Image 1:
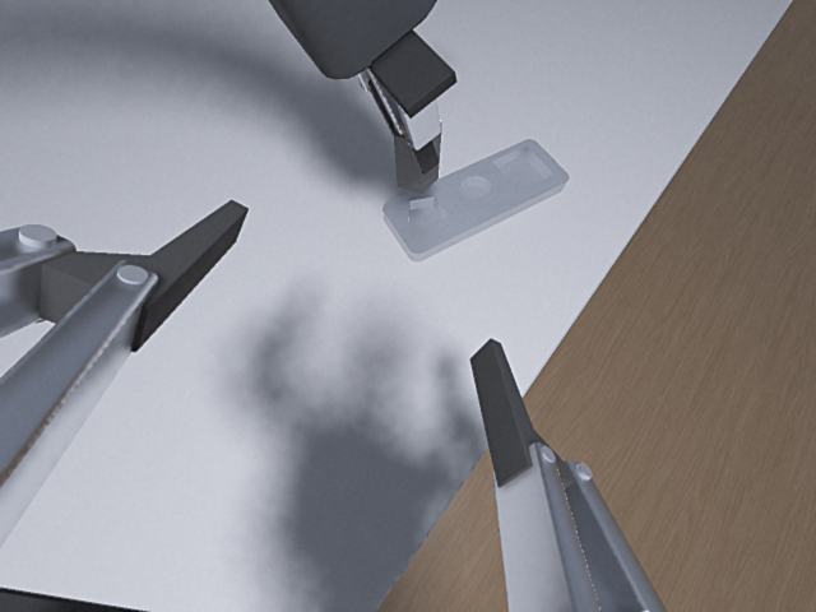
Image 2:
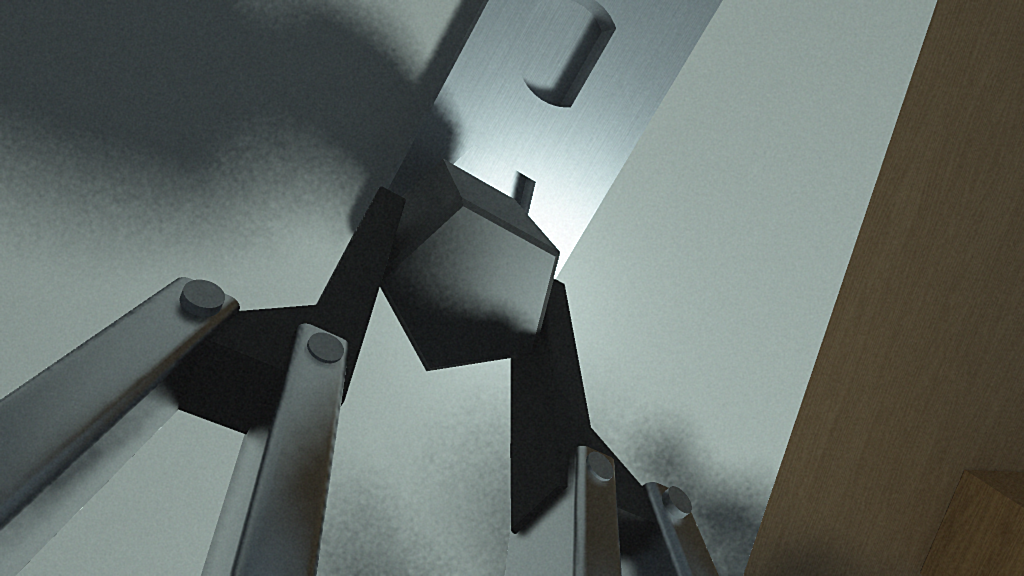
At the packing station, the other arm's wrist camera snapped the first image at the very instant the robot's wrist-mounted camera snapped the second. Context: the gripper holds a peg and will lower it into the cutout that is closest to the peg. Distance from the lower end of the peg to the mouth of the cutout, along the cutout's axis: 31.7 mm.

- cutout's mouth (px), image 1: (426, 212)
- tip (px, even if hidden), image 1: (416, 178)
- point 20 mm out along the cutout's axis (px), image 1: (428, 196)
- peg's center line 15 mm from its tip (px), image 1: (416, 164)
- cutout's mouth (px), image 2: (480, 208)
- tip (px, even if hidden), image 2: (451, 226)
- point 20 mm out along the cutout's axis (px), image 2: (492, 221)
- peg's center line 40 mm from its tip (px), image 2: (467, 277)
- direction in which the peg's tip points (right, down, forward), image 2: [-0.17, -0.33, 0.93]
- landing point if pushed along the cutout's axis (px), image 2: (438, 204)
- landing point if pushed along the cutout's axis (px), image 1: (414, 205)
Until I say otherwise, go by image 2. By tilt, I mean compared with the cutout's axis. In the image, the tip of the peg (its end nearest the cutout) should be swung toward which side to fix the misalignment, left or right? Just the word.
left
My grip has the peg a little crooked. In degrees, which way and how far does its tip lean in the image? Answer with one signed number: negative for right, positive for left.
-2.4°
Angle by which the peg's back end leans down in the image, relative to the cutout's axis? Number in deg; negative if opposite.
1.4
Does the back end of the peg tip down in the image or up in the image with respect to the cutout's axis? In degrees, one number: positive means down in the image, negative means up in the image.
1.4
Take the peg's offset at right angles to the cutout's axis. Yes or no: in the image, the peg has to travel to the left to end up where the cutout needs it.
No
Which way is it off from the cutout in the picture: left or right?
Left
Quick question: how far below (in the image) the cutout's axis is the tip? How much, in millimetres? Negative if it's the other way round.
-1.7
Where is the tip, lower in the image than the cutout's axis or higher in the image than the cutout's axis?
higher
